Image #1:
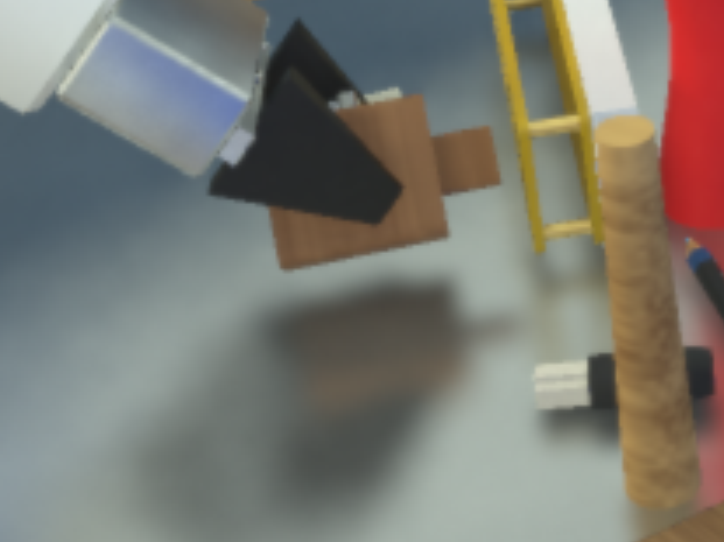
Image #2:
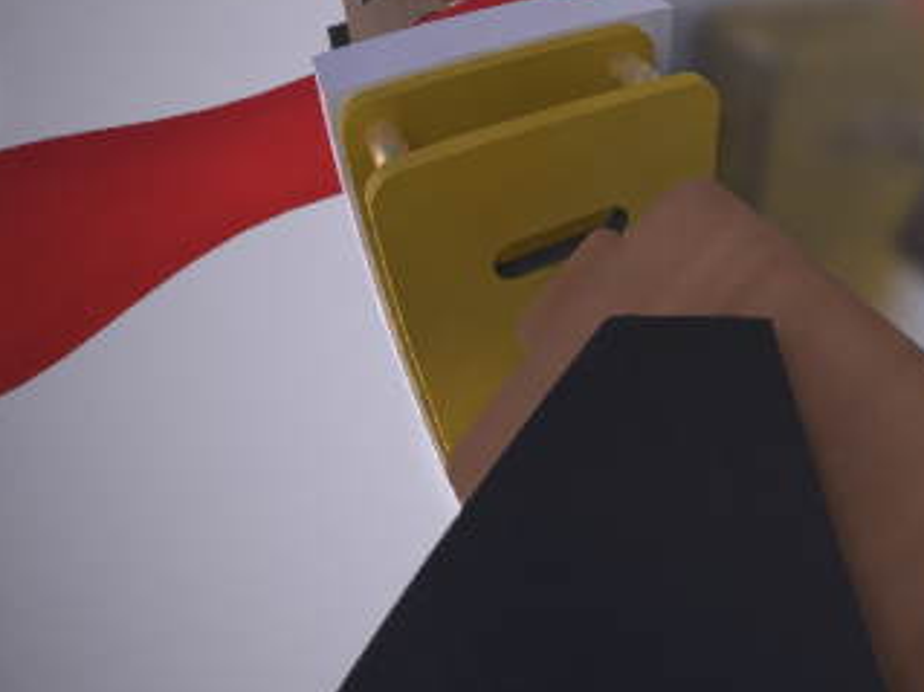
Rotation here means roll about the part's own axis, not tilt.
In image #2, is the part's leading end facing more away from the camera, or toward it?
away
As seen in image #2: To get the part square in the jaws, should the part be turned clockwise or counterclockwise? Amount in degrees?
24 degrees clockwise
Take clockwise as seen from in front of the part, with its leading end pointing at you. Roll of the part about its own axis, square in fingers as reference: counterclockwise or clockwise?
clockwise
